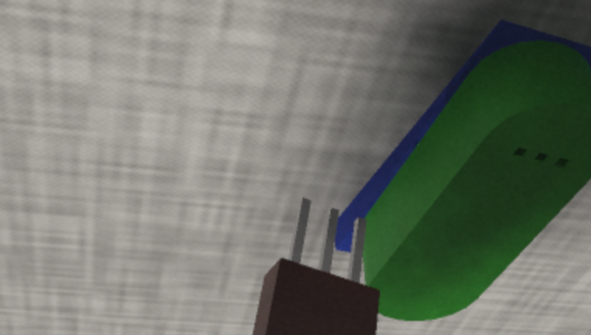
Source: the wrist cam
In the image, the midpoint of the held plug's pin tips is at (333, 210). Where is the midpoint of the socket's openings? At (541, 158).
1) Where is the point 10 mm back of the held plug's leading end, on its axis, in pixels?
(320, 296)

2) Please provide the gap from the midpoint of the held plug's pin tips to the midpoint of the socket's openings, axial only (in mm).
14.9

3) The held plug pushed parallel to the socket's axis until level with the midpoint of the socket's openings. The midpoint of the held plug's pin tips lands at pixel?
(327, 111)

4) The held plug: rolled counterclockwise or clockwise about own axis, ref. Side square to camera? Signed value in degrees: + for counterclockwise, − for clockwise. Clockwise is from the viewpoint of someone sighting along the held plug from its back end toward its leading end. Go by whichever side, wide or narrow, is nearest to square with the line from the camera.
-20

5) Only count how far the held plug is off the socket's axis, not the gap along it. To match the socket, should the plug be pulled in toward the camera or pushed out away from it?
Pushed out

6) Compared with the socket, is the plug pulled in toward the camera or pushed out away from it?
Pulled in

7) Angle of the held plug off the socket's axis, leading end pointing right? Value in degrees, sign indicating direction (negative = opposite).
11

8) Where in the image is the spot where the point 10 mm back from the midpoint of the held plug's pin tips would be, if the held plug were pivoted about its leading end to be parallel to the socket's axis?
(337, 293)
